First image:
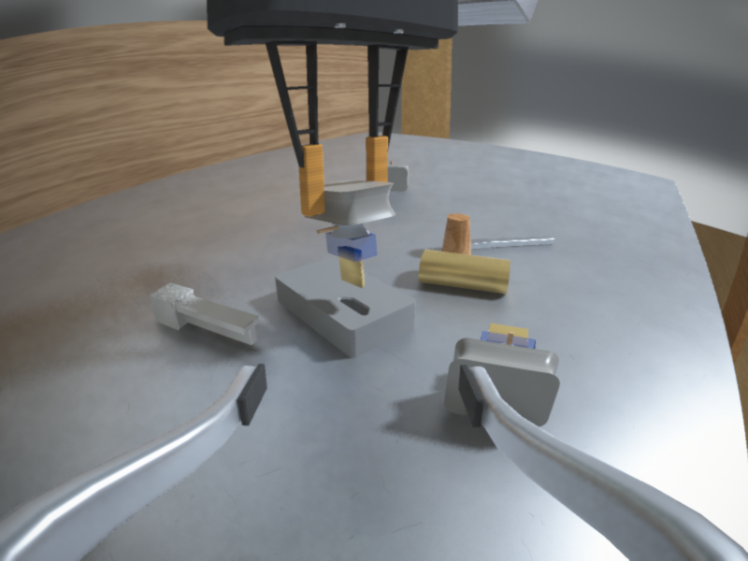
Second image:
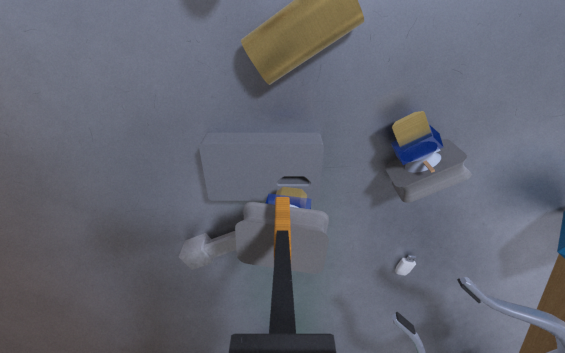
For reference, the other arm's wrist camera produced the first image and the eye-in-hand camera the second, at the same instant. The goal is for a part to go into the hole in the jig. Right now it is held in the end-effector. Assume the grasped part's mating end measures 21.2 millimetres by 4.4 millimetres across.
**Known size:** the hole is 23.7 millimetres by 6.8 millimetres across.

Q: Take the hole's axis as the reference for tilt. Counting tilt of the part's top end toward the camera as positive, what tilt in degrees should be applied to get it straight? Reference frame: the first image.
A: 7.2°
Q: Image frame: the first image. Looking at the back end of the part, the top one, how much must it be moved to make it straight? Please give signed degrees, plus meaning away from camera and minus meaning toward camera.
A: -7.2°
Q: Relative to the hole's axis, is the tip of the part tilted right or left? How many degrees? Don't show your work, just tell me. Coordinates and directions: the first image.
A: 4.2° right
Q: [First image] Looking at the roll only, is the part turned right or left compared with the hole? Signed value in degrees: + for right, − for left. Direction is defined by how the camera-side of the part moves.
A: -2.7
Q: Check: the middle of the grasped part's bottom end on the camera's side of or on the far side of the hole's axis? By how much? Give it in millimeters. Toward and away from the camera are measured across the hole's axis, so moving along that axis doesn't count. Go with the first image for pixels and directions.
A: 1.9 mm to the far side
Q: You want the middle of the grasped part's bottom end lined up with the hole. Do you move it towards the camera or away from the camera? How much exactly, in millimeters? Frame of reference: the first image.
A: 1.9 mm towards
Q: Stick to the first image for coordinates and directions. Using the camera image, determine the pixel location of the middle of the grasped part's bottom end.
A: [354, 283]
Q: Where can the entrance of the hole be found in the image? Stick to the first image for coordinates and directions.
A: [355, 304]
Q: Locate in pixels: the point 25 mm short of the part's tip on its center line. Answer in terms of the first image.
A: [350, 239]
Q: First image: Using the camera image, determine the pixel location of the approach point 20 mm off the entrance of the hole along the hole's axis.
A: [354, 272]
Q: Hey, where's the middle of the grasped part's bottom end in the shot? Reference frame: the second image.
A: [292, 190]
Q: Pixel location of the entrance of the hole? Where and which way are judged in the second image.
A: [293, 181]
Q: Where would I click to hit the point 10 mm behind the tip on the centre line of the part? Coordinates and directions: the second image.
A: [290, 198]
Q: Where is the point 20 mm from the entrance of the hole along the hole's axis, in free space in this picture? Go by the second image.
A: [294, 197]
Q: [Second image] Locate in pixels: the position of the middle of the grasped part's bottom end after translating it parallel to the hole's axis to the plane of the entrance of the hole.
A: [291, 179]
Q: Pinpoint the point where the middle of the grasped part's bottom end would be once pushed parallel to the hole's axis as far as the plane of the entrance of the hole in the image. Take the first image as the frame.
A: [355, 303]
